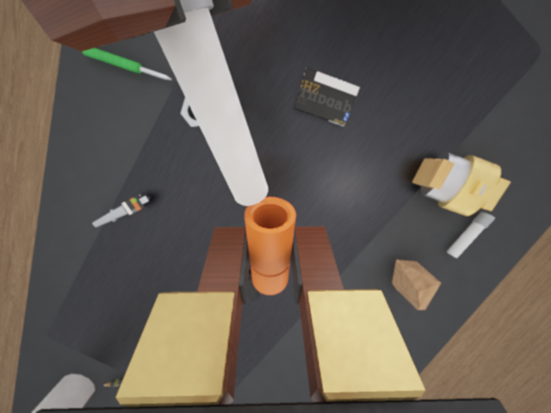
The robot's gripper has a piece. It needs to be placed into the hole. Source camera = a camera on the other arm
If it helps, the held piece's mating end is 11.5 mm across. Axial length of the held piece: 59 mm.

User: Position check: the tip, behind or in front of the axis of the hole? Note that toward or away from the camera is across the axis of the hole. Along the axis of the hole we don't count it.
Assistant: Behind
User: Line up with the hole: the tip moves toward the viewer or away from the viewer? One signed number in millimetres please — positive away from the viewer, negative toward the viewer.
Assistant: -3
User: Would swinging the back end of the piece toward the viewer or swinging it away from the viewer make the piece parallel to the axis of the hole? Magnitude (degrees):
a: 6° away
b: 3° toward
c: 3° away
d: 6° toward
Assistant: b
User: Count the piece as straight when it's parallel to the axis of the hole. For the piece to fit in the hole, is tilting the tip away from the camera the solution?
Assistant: Yes
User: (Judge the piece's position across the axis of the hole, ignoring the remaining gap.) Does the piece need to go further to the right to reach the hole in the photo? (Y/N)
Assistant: Y
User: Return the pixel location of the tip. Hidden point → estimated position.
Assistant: (252, 195)
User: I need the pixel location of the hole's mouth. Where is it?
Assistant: (270, 213)
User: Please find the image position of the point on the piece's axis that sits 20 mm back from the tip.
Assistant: (229, 139)
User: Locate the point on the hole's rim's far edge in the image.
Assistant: (269, 201)
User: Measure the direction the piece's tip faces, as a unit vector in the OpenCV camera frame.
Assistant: [0.25, 0.71, 0.66]
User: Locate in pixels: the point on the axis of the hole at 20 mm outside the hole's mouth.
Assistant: (270, 164)
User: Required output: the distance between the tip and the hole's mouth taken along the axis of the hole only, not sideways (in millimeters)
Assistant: 7
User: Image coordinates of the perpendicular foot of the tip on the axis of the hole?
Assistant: (270, 199)
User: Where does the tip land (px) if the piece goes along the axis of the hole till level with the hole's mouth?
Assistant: (253, 209)
